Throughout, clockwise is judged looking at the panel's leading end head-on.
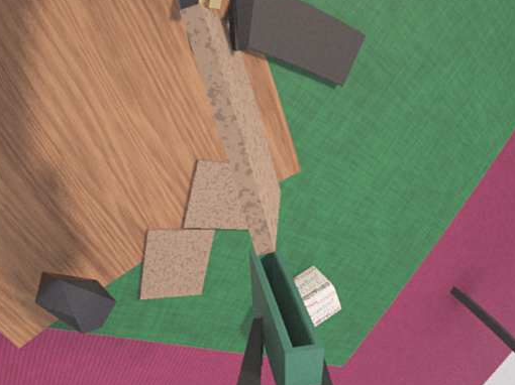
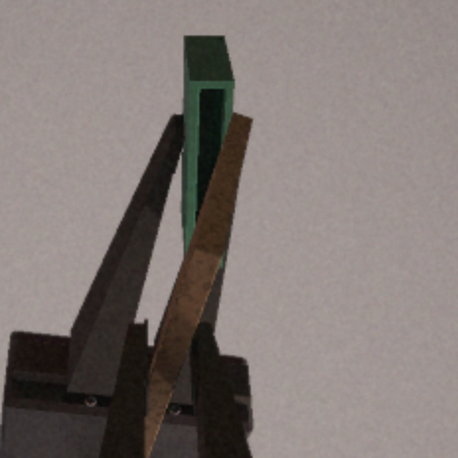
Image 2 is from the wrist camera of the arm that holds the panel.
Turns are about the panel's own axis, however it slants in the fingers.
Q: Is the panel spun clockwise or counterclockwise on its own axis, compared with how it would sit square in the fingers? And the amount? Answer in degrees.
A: Counterclockwise, 15 degrees

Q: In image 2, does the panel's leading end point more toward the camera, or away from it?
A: Away
